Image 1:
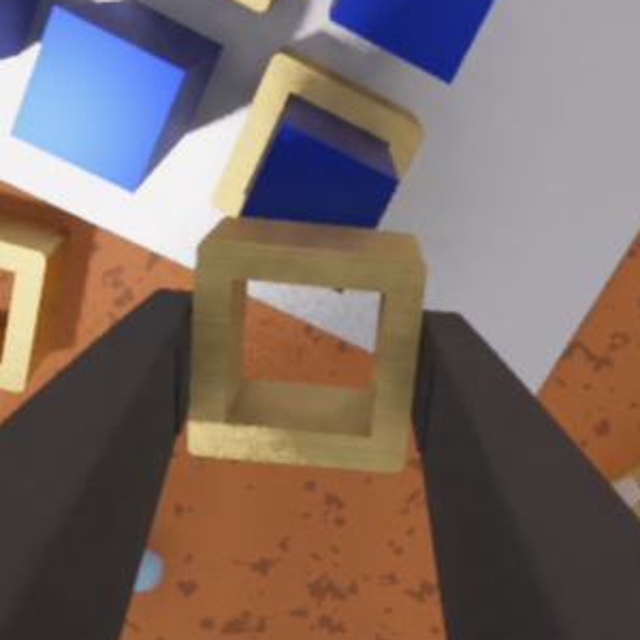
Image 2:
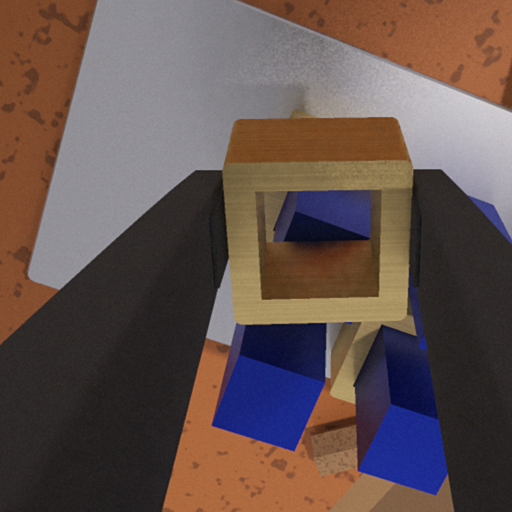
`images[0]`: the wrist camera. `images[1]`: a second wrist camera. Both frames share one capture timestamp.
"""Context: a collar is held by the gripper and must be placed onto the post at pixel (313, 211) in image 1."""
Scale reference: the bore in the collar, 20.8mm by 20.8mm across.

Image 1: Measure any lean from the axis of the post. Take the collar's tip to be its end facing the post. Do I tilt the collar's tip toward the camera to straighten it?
Yes.
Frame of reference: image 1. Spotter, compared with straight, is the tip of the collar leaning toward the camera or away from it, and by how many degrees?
Away from the camera, 5°
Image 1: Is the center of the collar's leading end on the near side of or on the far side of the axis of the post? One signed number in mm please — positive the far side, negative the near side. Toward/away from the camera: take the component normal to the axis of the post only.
17.2
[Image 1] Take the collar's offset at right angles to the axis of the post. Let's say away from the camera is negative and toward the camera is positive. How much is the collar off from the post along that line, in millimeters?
-17.2 mm
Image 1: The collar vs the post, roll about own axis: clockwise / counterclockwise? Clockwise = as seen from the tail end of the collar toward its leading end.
counterclockwise
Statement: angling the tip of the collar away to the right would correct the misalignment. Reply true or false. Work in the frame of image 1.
false
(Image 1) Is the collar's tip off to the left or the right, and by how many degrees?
The right, 2°
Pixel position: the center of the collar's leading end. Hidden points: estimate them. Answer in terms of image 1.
[311, 321]
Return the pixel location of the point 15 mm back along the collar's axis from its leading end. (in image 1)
[306, 346]
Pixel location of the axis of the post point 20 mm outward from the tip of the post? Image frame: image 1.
[310, 244]
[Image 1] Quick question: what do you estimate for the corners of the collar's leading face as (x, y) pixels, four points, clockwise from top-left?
[218, 214], [419, 233], [397, 421], [209, 404]
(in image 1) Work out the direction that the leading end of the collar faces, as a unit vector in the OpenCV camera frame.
[0.02, -0.33, 0.95]
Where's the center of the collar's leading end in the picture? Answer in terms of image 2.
[317, 193]
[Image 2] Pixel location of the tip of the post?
[324, 269]
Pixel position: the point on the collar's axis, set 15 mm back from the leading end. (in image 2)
[318, 228]
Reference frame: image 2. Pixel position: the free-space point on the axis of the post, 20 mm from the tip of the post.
[322, 315]
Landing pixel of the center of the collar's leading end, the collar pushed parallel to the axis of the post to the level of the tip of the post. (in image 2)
[317, 190]
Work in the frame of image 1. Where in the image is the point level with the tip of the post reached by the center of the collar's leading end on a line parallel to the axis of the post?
[311, 317]
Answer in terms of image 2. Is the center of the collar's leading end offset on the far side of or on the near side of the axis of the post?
near side
